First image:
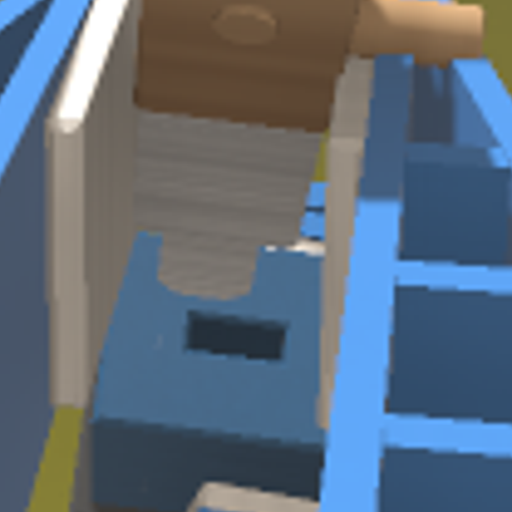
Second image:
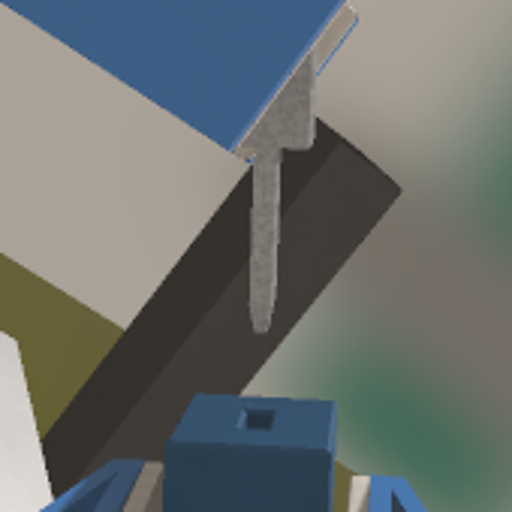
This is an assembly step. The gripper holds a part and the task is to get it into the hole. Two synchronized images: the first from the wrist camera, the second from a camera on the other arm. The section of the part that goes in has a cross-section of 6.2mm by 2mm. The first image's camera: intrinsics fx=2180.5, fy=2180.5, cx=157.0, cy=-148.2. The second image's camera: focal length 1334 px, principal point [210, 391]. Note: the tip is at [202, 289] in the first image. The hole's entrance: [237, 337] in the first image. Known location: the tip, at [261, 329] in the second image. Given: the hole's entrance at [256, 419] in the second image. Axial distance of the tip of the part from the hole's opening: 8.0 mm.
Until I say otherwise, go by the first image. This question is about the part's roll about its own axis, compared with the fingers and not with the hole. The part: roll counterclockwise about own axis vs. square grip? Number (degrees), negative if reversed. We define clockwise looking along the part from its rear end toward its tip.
0
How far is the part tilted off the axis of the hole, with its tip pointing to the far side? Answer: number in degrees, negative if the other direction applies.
0
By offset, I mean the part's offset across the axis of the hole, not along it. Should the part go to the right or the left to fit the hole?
It should go to the right.
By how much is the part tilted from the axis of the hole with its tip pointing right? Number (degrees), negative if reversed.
-1
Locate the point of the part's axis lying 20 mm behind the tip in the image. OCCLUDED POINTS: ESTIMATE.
[222, 159]
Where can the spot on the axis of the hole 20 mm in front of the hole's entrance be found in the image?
[257, 220]
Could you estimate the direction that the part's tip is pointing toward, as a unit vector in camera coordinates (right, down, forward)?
[-0.04, 0.55, 0.83]
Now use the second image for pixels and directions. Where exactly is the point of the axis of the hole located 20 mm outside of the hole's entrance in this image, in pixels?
[264, 203]
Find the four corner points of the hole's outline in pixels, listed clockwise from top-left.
[246, 409], [272, 411], [267, 428], [239, 427]
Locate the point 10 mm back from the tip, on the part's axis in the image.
[265, 223]
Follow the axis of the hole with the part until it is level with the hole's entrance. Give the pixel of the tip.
[259, 411]
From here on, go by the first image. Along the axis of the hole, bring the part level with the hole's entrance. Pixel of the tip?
[197, 333]
